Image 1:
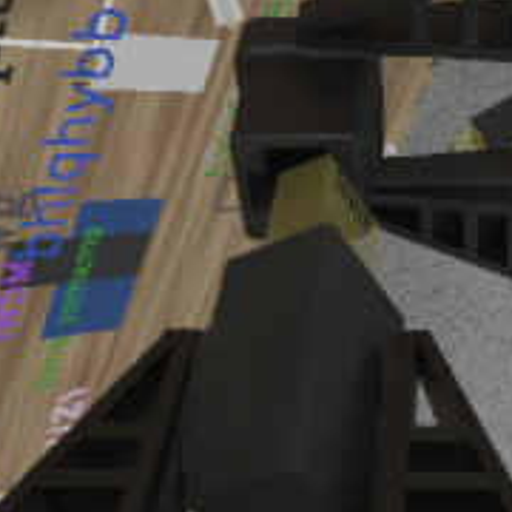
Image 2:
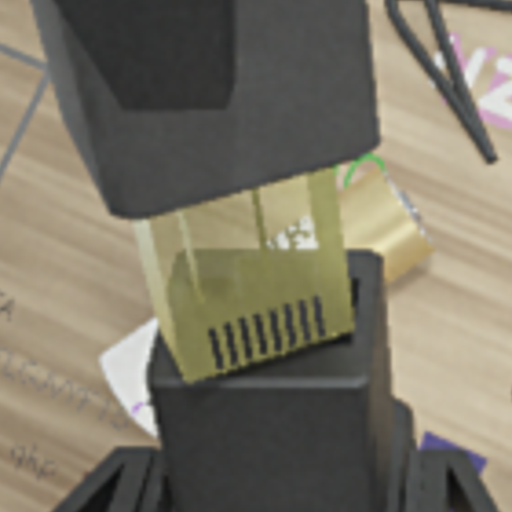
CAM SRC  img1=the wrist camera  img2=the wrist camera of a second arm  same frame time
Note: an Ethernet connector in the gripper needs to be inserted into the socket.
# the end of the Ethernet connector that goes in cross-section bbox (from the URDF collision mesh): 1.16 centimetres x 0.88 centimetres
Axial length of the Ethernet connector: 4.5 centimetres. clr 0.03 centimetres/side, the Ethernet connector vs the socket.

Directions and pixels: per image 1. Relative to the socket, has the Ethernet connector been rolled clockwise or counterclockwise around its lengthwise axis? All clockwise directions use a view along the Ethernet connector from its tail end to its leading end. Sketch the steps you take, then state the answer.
Across its leading end, its midline runs from (298, 212) to (363, 186)
Matched to the socket, that would run from (292, 199) to (369, 199)
So it's rolled about 26° counterclockwise
Answer: Counterclockwise

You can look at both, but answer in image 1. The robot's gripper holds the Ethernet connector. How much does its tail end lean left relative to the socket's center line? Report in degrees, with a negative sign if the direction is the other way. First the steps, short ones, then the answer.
Leading end at (330, 199)
30 mm back along its center line: (301, 397)
If it were straight, that would be at (309, 392)
The difference has a component of 7.4 px left
At about 10.46 px/mm, that's 7.4 / 10.46 = 0.7 mm
Its tail end leans asin(0.7 / 30) = 1° that way, so its leading end points right
Answer: 1

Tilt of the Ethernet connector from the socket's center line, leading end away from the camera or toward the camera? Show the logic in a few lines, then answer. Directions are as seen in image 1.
If it were straight, the Ethernet connector would be seen about 38° from end-on
It's seen about 40° from end-on
Its tail end leans 40 - 38 = 2° away from the camera, so its leading end points toward the camera
Answer: Toward

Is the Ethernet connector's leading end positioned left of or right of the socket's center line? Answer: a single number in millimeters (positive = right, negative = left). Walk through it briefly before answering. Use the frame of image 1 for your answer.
Leading end at (330, 199), socket at (299, 191)
Gap along the axis ≈ 1.4 mm
Pushed straight in, it lands at (331, 191)
Its miss has a component of 31.5 px right
Scale that way ≈ 8.76 px/mm
Offset = 31.5 / 8.76 = 3.6 mm
Answer: 3.6
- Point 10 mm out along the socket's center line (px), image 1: (292, 247)
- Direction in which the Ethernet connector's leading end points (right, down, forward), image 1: [0.00, -0.73, 0.69]
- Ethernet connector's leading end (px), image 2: (256, 329)
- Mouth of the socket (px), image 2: (267, 310)
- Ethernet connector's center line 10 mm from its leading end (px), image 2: (233, 205)
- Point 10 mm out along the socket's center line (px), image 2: (249, 192)
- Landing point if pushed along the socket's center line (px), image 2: (258, 345)
